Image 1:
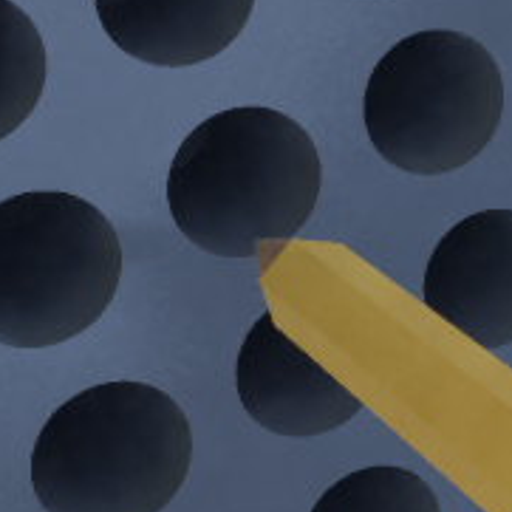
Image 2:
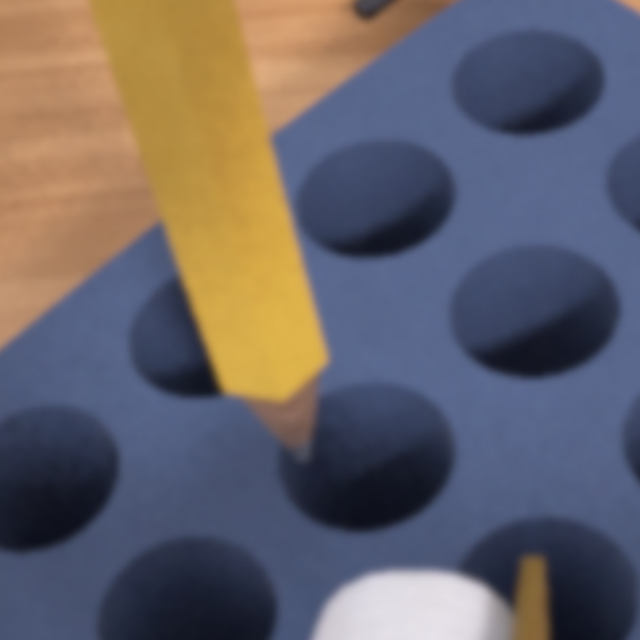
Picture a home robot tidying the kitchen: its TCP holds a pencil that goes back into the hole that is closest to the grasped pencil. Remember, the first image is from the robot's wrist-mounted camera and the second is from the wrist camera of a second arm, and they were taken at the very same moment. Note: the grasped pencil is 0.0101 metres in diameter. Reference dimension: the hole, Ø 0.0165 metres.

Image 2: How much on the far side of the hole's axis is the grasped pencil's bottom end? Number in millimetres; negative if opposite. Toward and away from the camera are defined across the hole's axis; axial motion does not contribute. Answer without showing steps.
-1.2
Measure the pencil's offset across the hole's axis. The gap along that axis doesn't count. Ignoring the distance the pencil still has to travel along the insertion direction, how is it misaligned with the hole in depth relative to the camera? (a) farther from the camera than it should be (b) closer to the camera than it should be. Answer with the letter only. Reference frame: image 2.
b
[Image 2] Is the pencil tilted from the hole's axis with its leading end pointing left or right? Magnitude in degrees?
Right, 0.9 degrees
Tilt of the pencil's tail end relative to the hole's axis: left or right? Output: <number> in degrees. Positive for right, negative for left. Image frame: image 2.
-0.9
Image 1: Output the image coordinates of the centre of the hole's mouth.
[245, 182]
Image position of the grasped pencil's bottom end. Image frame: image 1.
[257, 243]
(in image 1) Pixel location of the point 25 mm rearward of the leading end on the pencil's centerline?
[340, 309]
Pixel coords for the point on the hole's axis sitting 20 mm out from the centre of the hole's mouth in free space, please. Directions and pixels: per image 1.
[307, 225]
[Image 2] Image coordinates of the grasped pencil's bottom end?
[303, 456]
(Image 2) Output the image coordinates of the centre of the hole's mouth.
[366, 455]
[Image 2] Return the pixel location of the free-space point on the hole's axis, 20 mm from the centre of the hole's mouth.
[335, 322]
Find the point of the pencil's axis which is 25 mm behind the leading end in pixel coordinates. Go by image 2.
[248, 283]
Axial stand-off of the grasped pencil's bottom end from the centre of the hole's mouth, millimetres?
4.2 mm
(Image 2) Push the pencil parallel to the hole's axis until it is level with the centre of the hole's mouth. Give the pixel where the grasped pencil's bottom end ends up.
[310, 481]
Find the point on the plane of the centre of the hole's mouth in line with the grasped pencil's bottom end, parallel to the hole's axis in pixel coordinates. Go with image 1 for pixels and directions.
[245, 233]
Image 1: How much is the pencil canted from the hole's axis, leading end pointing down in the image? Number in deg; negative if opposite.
-1.0
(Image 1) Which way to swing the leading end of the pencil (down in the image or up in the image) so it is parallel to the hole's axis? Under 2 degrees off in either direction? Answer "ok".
ok
